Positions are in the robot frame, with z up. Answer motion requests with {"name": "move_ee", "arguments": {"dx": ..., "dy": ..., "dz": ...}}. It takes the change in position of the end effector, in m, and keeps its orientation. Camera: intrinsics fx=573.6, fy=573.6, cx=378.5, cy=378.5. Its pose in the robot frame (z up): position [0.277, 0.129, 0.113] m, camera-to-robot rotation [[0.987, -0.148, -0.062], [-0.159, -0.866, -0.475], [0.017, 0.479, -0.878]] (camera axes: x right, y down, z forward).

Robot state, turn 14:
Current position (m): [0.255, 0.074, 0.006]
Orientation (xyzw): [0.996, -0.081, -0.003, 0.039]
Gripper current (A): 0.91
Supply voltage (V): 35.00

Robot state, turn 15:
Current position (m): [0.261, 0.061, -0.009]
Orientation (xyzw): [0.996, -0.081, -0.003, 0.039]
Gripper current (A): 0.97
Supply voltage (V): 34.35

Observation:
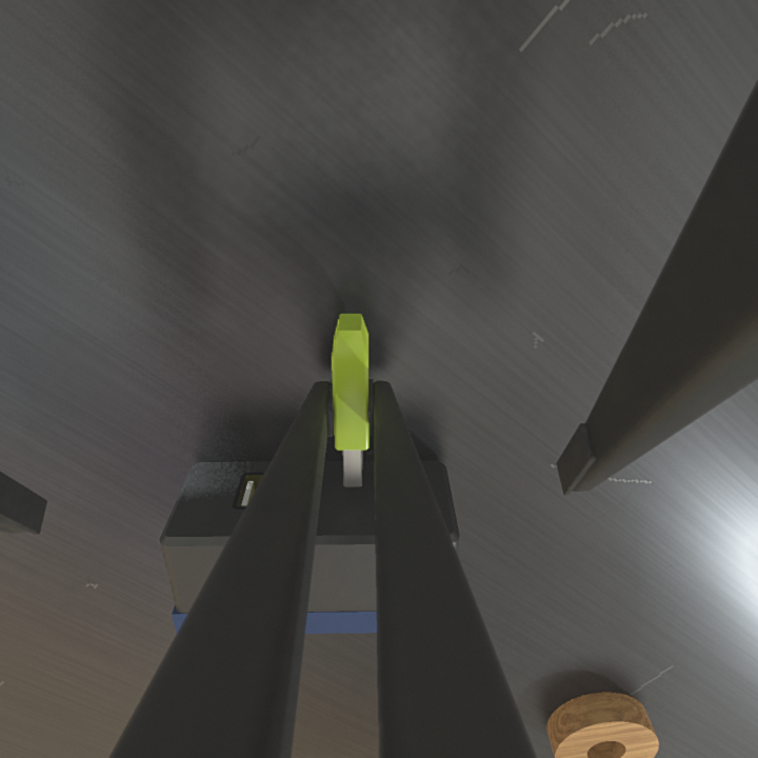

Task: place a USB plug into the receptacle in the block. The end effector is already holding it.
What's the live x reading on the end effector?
0.261

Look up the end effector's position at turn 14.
[0.255, 0.074, 0.006]

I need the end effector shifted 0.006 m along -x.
{"name": "move_ee", "arguments": {"dx": -0.006, "dy": 0.000, "dz": 0.000}}

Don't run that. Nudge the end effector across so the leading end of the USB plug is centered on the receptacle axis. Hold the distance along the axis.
{"name": "move_ee", "arguments": {"dx": -0.026, "dy": 0.004, "dz": 0.002}}
